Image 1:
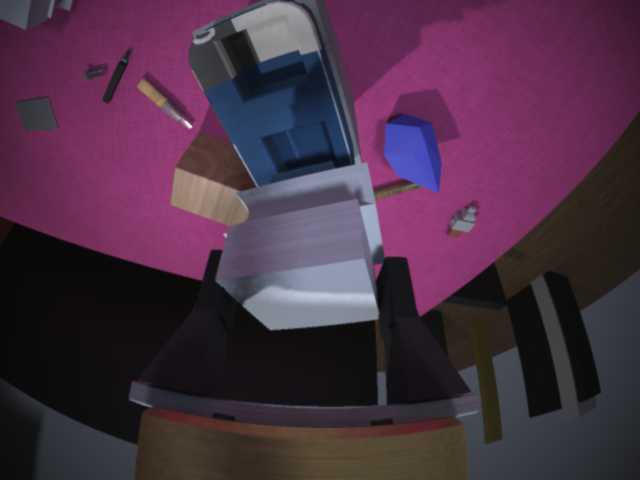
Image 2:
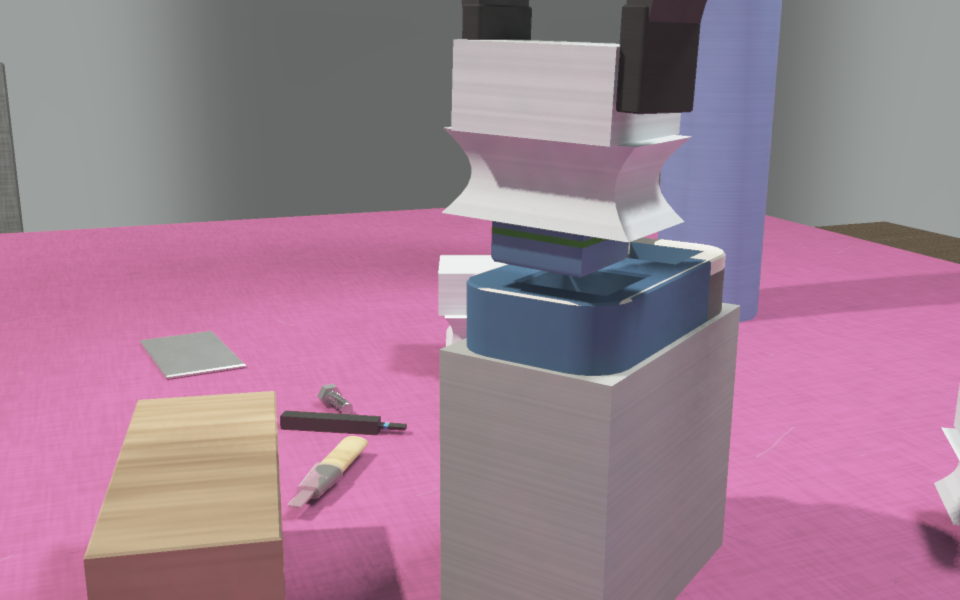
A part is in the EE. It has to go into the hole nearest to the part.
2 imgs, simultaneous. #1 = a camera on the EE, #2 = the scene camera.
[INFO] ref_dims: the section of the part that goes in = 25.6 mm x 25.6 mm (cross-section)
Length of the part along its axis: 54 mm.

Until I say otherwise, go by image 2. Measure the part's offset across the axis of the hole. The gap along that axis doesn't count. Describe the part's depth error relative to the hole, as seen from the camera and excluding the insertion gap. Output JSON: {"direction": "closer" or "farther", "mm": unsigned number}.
{"direction": "closer", "mm": 11.9}

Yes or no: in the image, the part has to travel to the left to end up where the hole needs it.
No

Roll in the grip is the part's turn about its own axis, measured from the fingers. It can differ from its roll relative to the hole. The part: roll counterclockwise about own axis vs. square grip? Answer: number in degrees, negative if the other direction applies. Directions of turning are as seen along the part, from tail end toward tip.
19.0

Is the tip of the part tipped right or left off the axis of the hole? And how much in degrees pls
left, 1.6°
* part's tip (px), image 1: [311, 189]
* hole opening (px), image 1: [302, 155]
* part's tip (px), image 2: [560, 260]
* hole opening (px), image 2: [583, 278]
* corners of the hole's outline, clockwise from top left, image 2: [516, 281], [564, 263], [647, 275], [604, 294]
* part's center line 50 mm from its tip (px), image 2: [571, 59]
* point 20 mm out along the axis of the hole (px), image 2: [585, 204]
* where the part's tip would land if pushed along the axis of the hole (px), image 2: [559, 288]
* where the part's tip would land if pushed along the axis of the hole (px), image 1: [312, 179]
